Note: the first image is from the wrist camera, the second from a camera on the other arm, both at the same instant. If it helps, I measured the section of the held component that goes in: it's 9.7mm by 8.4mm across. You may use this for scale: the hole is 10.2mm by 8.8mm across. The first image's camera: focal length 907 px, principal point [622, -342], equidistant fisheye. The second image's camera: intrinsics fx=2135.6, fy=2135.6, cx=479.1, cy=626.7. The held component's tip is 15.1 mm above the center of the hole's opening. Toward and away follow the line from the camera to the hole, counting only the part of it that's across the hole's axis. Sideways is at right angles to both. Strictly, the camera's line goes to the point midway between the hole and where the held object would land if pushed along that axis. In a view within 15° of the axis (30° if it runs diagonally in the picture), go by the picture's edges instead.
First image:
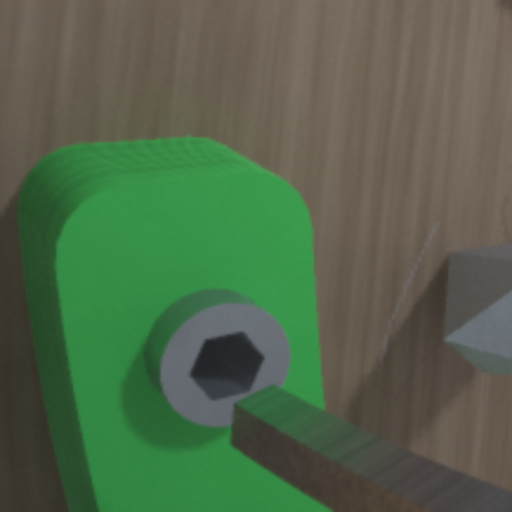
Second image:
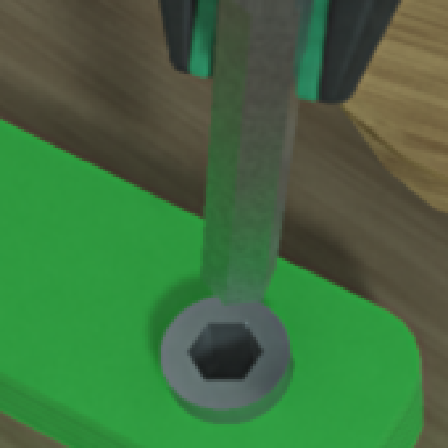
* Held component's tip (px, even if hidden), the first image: [265, 423]

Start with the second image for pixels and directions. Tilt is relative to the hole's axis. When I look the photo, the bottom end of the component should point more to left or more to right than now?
right

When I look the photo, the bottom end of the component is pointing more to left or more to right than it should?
left
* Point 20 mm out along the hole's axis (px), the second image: [205, 273]
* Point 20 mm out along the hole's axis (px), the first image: [326, 447]

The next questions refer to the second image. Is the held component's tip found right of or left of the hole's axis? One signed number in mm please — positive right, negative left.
+4

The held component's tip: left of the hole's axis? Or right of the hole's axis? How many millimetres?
4 mm right

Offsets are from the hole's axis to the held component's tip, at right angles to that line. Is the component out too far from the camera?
Yes

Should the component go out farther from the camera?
No
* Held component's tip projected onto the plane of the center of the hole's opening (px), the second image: [251, 334]
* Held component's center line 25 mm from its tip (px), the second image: [247, 180]
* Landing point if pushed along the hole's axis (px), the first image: [196, 361]
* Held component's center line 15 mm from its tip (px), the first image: [350, 472]

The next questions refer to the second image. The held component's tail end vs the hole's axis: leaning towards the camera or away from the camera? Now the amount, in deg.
7° towards

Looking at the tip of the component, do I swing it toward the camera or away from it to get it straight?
Toward
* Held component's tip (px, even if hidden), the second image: [237, 275]
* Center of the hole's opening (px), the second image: [225, 351]
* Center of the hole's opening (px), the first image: [227, 366]
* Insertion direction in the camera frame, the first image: [-0.79, 0.14, 0.60]

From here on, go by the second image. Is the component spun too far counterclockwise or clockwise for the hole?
Counterclockwise
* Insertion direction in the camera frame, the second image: [0.01, 0.37, 0.93]
